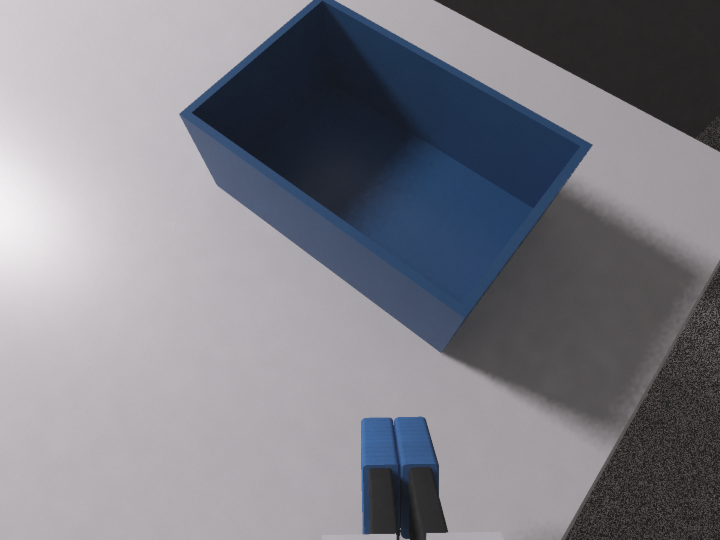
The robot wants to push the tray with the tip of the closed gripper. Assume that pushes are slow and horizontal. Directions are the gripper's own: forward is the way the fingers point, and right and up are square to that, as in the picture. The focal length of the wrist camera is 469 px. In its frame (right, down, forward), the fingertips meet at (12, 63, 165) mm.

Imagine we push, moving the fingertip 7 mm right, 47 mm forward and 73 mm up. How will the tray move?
It slides, and turns counterclockwise by about 15° (seen from above).

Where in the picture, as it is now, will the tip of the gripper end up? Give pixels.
(401, 230)

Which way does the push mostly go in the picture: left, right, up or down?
up

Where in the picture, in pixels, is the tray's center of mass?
(379, 176)

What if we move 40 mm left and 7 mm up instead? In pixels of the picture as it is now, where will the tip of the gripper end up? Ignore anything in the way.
(280, 434)

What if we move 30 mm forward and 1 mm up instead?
(388, 406)
